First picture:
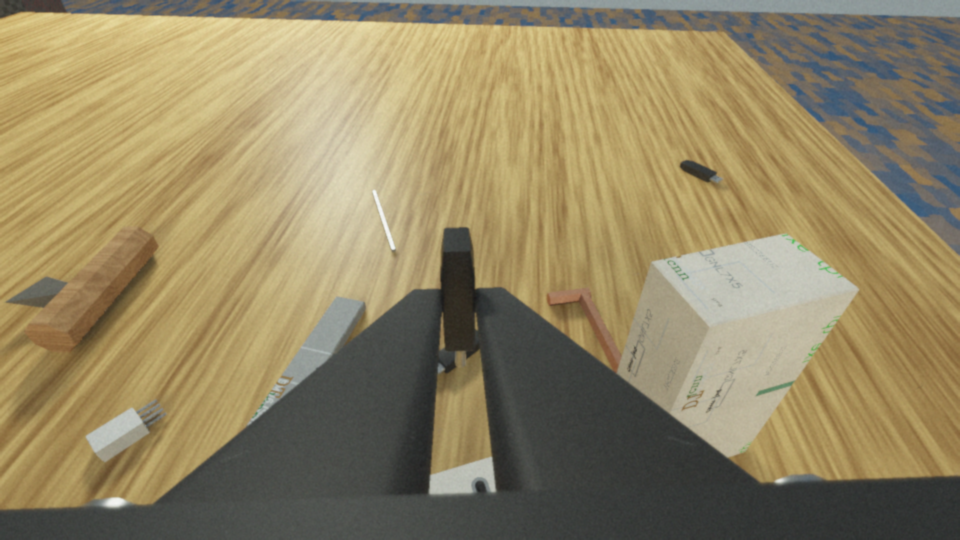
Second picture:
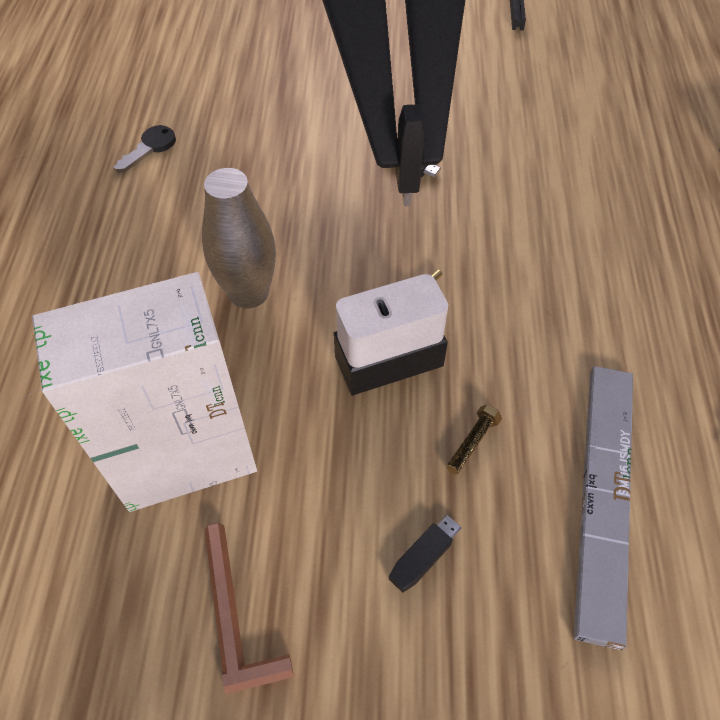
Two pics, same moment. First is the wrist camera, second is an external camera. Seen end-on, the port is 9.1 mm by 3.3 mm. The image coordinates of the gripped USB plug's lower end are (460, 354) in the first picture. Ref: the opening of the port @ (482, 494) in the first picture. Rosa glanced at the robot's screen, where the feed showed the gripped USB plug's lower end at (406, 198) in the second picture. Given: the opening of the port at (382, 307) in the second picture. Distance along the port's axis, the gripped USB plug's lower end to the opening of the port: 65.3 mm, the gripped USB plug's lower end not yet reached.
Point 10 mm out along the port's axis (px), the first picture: (483, 479)
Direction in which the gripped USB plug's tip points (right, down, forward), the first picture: [0.00, 0.76, 0.65]
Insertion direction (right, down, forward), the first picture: [0.00, 0.76, 0.64]
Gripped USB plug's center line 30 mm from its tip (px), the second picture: (411, 126)
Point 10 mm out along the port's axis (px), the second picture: (383, 292)
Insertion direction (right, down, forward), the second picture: [0.00, 0.54, 0.84]
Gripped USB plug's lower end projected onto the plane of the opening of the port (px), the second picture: (398, 313)
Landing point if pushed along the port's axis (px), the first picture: (463, 483)
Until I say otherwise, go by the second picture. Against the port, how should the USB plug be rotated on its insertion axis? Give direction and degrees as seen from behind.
Anticlockwise 15°
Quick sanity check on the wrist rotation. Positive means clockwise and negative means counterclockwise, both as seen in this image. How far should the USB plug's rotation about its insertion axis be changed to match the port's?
-15°
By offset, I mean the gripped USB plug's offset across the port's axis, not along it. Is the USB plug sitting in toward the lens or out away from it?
in
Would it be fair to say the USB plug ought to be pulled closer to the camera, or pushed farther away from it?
pushed
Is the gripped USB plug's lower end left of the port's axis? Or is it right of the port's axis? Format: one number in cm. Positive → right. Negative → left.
+0.66
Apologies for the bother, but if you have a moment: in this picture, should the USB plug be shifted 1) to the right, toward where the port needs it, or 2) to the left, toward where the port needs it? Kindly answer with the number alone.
2
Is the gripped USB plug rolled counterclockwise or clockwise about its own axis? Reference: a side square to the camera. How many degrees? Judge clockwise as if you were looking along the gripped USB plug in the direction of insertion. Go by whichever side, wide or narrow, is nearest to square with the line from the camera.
Counterclockwise, 10 degrees
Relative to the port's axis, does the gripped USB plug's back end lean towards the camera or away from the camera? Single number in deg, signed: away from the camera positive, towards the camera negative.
0
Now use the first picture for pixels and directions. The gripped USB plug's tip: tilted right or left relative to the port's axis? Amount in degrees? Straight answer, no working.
0 degrees
